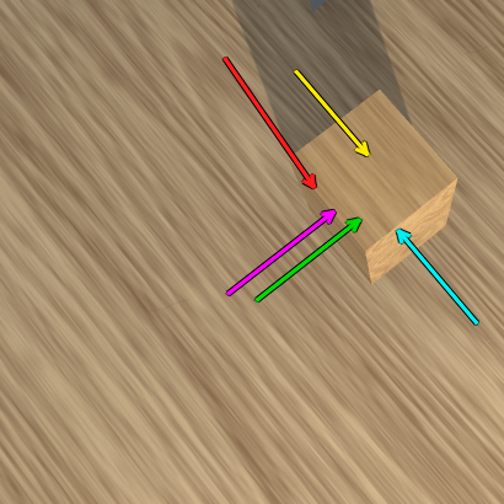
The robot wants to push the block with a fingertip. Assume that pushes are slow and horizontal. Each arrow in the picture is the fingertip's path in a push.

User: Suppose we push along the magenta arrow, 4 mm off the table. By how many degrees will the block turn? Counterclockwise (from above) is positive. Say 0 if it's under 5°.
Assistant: -27
